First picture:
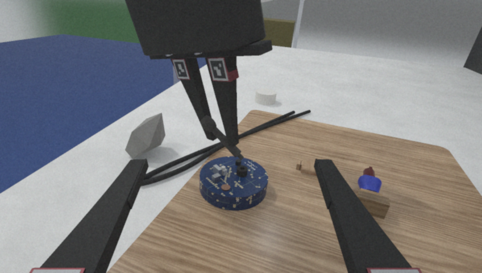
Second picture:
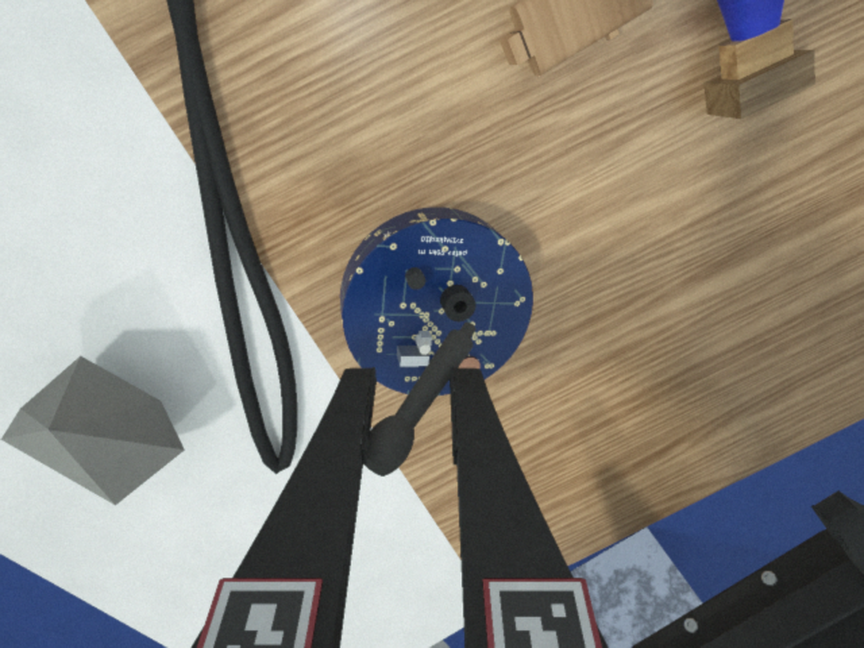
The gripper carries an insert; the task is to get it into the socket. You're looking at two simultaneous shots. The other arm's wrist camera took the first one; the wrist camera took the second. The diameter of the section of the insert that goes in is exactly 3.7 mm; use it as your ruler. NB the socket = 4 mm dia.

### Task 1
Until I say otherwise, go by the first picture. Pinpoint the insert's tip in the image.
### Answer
(242, 158)

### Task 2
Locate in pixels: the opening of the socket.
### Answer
(242, 168)

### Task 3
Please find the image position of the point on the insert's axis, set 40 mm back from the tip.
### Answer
(208, 124)

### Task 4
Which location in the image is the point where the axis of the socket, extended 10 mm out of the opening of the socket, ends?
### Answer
(243, 158)

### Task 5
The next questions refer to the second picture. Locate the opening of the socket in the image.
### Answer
(460, 307)

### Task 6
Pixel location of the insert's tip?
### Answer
(470, 326)

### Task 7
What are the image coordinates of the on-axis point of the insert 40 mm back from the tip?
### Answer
(388, 443)

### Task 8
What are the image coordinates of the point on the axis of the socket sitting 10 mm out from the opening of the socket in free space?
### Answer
(469, 322)

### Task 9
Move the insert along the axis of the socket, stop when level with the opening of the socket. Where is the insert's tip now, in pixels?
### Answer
(460, 310)

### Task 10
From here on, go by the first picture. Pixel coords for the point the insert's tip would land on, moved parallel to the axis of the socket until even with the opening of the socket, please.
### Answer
(241, 168)

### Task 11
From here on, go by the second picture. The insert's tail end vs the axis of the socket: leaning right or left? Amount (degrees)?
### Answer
Left, 41.6°

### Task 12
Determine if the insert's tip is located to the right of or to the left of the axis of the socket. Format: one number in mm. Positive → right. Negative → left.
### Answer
0.0

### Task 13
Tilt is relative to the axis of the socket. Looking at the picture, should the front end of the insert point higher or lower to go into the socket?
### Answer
lower

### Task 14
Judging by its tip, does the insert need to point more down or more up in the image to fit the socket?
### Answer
down

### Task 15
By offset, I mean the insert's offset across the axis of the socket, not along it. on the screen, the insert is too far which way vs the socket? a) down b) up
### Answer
a

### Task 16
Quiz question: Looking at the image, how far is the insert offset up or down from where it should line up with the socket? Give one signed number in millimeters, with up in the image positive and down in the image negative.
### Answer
-1.1 mm
